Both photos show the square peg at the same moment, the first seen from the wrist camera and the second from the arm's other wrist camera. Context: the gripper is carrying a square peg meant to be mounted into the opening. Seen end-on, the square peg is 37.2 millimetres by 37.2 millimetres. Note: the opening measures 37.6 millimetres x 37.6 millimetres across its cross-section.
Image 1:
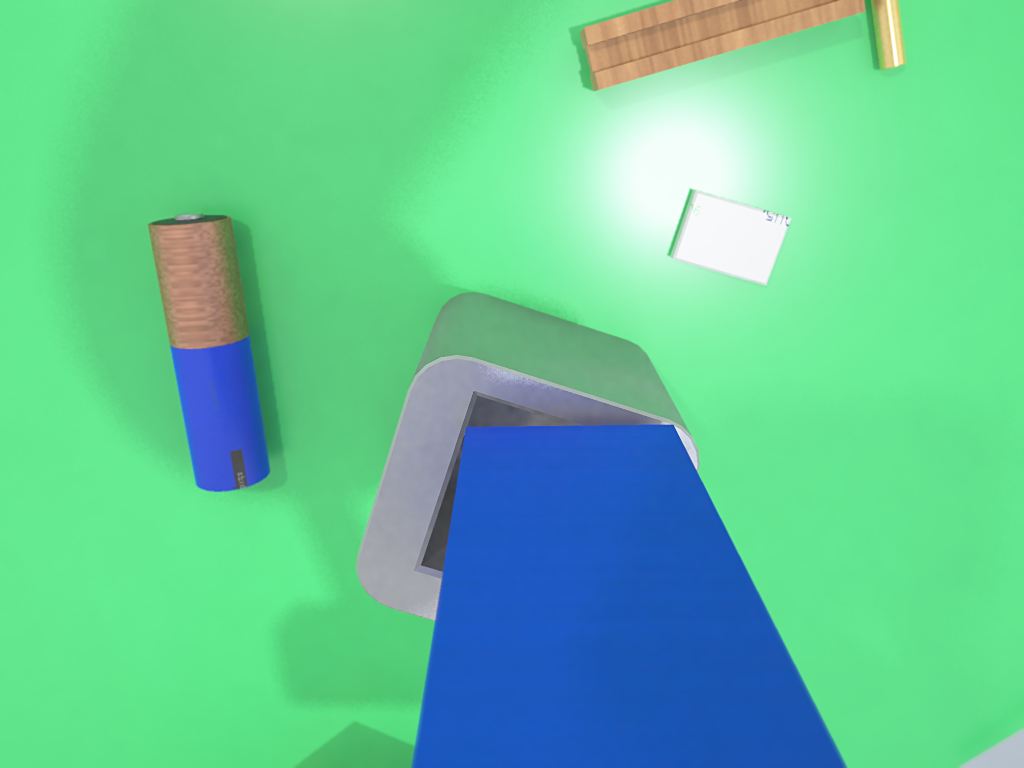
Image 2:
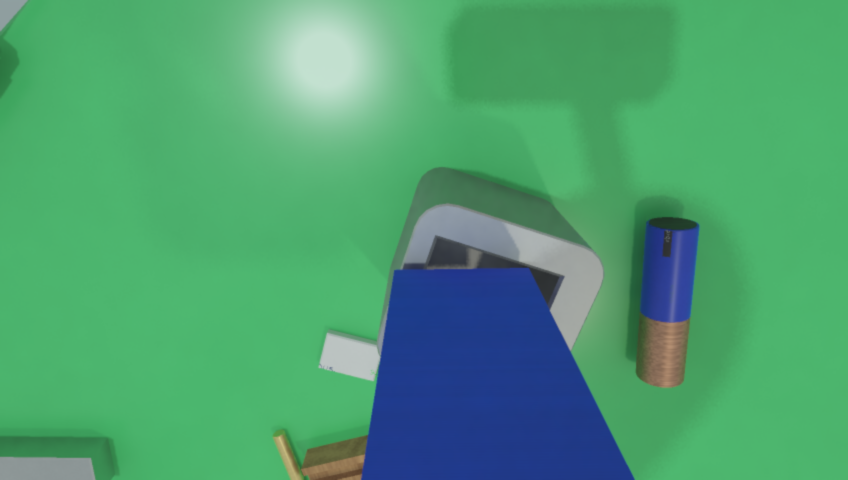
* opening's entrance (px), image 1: (540, 513)
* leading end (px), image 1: (569, 519)
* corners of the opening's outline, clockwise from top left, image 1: (477, 397), (666, 456), (598, 619), (420, 567)
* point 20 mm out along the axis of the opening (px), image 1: (543, 566)
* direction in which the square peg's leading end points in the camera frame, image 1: [0.00, -0.30, 0.95]
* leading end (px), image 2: (461, 329)
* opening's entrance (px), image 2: (477, 315)
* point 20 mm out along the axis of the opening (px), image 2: (484, 348)
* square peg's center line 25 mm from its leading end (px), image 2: (467, 376)
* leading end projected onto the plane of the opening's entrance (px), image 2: (459, 320)
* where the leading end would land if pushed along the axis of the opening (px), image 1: (567, 505)
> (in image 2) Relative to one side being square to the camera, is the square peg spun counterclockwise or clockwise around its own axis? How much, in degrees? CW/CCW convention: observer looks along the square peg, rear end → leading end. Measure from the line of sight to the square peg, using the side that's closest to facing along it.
clockwise, 6.9 degrees
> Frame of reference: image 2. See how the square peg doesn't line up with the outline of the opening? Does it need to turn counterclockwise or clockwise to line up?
clockwise
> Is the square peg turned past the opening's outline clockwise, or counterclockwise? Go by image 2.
counterclockwise
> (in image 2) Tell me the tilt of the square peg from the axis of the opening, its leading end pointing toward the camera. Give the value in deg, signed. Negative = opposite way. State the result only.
0.0
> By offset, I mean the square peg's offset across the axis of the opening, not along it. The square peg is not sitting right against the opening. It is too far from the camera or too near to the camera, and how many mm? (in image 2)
Too far from the camera, by 0.8 mm.
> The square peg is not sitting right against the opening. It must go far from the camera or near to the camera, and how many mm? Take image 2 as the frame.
Near to the camera, by 0.8 mm.
